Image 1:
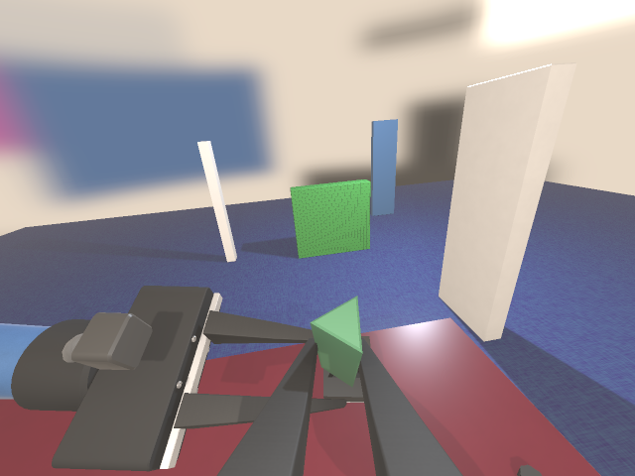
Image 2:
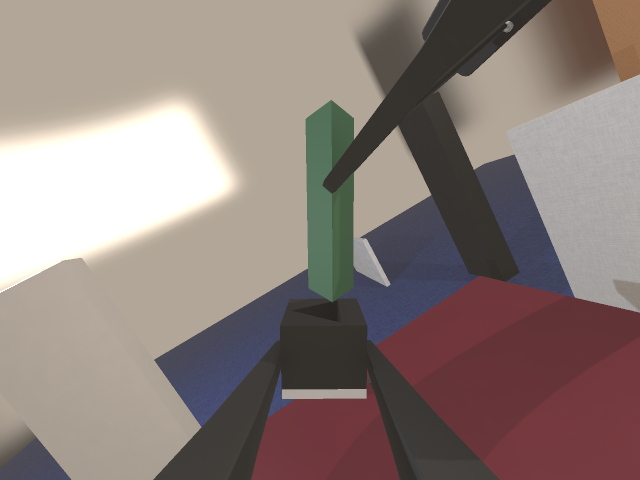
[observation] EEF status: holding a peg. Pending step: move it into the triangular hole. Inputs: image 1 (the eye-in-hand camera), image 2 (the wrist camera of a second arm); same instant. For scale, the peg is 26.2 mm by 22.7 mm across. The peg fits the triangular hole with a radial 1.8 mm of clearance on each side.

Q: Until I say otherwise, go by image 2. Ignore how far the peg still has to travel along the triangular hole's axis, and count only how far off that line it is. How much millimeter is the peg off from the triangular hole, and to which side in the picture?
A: 4.7 mm to the right

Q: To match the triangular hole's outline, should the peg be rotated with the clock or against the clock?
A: against

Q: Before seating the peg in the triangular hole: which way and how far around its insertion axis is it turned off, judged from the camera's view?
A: clockwise 30°

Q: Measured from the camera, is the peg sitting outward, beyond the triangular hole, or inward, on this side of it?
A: Inward

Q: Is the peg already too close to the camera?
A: Yes

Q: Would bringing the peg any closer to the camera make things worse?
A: Yes
